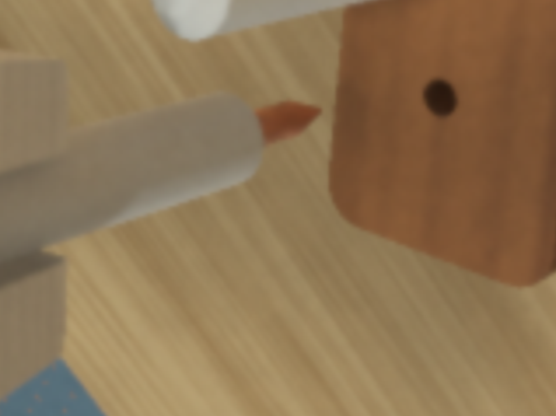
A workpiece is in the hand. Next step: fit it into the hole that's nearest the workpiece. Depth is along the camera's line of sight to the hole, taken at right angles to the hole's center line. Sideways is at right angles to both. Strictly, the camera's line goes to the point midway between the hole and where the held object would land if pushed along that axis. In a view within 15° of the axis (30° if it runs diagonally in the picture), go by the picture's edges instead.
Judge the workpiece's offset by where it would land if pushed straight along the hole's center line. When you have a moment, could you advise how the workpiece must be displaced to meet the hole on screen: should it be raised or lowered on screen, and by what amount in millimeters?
Lowered, 2.4 mm
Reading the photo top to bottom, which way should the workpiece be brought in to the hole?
Toward the bottom
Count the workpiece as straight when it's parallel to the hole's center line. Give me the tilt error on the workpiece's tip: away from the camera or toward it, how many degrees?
Away from the camera, 4°
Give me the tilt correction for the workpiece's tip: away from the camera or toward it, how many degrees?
Toward the camera, 4°
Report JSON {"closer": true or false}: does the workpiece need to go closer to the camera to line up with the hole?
{"closer": true}
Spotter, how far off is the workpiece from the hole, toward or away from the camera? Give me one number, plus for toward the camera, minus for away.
-5.6 mm
